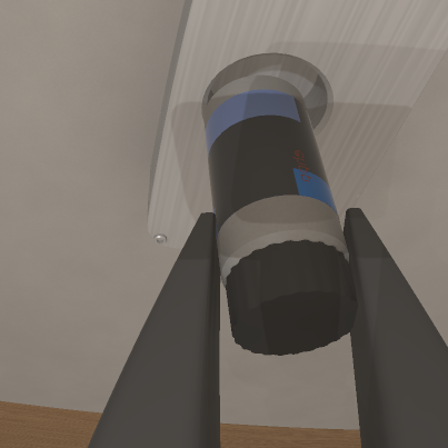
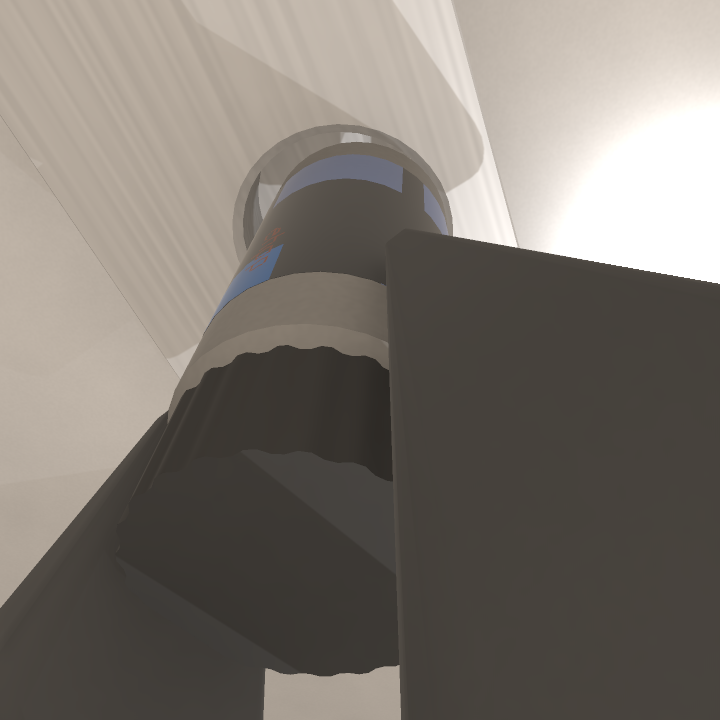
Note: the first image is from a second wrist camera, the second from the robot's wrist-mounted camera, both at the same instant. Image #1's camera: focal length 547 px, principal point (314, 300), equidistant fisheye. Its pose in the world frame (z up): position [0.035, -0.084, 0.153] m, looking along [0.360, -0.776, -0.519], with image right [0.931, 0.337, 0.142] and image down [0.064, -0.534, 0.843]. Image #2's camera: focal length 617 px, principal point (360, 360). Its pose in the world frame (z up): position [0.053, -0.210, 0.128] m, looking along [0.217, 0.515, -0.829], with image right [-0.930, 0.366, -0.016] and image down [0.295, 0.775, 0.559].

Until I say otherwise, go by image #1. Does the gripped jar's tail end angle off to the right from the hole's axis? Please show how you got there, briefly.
Leading end at (254, 111)
50 mm back along its center line: (282, 254)
If it were straight, that would be at (270, 252)
The difference has a component of 11.7 px to the right
At about 4.49 px/mm, that's 11.7 / 4.49 = 2.6 mm
Its tail end leans asin(2.6 / 50) = 3° that way, so its leading end points to the left
Answer: yes
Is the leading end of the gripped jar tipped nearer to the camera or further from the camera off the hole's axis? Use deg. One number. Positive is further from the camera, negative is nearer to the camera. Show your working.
If it were straight, the gripped jar would be seen about 38° from end-on
It's seen about 40° from end-on
Its tail end leans 40 - 38 = 2° further from the camera, so its leading end points nearer to the camera
Answer: -2
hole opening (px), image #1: (268, 108)
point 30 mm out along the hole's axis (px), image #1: (278, 182)
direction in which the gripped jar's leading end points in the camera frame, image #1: [-0.19, -0.85, 0.49]
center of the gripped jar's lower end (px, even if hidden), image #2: (359, 225)
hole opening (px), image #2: (342, 238)
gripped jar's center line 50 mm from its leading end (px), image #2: (323, 421)
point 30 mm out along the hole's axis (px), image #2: (333, 330)
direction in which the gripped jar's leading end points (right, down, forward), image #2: [0.07, -0.57, 0.82]
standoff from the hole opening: 0.9 mm
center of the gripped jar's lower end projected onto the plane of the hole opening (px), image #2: (359, 224)
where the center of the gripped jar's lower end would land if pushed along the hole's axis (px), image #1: (254, 109)
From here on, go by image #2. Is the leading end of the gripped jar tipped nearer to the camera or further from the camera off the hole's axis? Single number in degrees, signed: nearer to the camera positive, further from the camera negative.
+1
